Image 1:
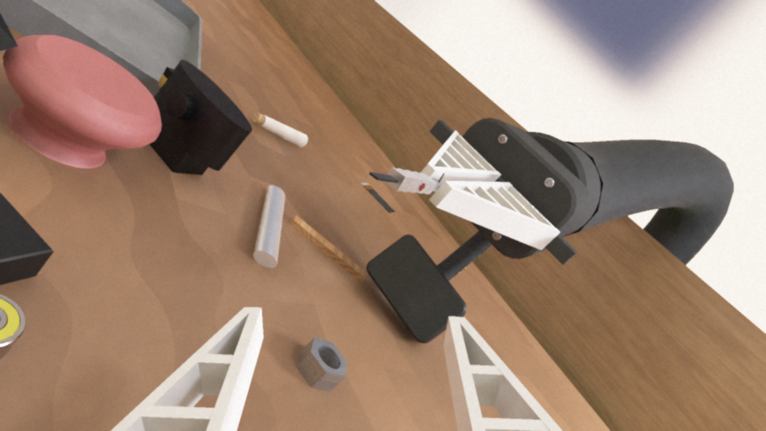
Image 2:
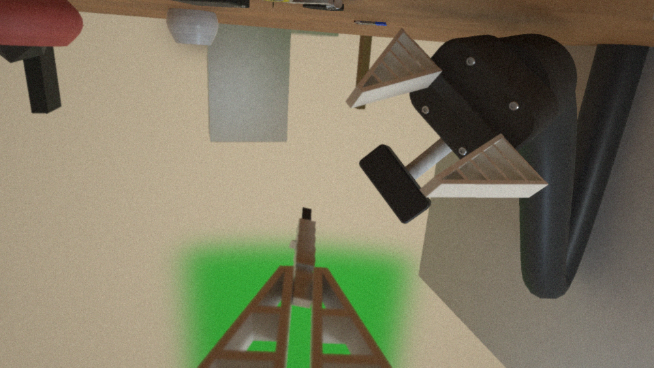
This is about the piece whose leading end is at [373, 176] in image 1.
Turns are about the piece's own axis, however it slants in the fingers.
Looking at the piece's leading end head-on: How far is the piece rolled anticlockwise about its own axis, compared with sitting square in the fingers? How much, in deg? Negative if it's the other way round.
11
